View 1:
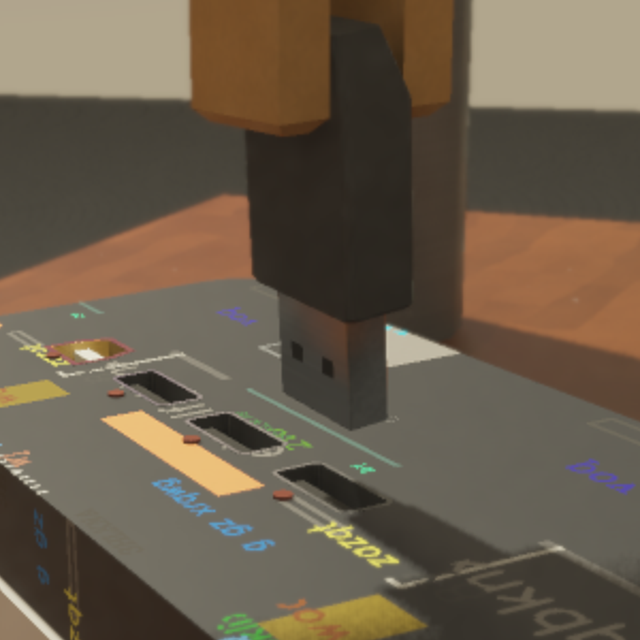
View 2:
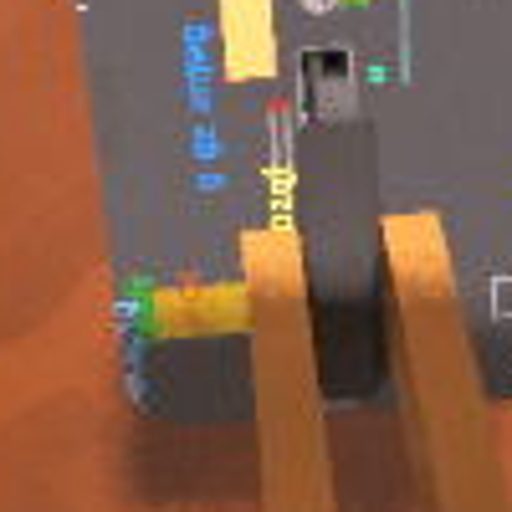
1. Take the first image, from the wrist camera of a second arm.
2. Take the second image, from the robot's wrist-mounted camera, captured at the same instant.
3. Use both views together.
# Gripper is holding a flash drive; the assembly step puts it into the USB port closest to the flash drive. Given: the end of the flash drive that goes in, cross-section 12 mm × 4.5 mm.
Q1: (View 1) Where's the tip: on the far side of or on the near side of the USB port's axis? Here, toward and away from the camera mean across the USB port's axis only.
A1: Far side
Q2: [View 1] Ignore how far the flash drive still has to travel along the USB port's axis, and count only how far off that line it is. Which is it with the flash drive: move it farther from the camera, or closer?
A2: Move it closer to the camera, 1.3 mm.
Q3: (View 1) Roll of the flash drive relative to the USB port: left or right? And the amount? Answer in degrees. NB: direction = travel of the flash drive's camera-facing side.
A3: Right, 2°
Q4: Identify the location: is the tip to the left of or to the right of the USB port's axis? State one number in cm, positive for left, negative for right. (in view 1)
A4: -0.03
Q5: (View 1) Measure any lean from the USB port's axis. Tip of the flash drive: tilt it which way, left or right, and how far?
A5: 2° to the left
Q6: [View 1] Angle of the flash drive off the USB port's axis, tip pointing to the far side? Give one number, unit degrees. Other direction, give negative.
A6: +6
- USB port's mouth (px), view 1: (330, 487)
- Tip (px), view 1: (333, 406)
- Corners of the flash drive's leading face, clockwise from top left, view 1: (281, 393), (318, 382), (389, 420), (349, 432)
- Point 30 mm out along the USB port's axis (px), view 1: (331, 189)
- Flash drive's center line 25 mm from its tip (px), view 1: (325, 161)
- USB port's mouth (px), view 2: (326, 100)
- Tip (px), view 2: (341, 126)
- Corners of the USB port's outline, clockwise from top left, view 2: (299, 51), (347, 47), (352, 148), (305, 152)
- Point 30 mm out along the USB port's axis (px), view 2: (353, 243)
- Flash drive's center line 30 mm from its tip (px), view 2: (345, 298)
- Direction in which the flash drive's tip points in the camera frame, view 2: [0.03, -0.68, 0.73]
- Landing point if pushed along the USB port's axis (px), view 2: (334, 92)
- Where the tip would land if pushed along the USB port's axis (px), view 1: (333, 482)
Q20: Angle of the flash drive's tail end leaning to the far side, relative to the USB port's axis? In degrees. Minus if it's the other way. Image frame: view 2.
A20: +3
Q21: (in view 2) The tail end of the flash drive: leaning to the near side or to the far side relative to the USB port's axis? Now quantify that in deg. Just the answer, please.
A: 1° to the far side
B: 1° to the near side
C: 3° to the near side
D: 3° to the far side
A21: D
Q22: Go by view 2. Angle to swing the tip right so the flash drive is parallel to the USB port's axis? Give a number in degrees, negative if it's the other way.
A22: -5
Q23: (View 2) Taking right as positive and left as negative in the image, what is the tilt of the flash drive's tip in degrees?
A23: 5°
